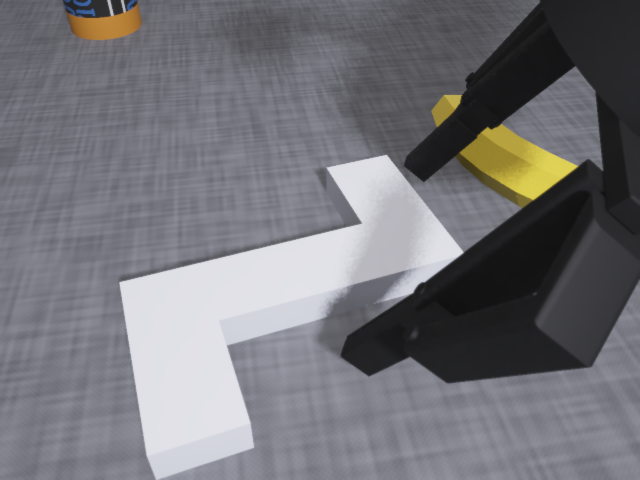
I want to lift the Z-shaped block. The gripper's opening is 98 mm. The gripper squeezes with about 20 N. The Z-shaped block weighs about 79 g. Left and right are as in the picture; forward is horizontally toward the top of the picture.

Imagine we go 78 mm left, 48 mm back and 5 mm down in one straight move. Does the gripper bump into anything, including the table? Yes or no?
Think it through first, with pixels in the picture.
Path of the gripper's tip: [391, 247] to [166, 358]
Height above the table: 16 mm to 10 mm
After 6 mm, a finger hits the Z-shaped block at [407, 182].
Answer: Yes
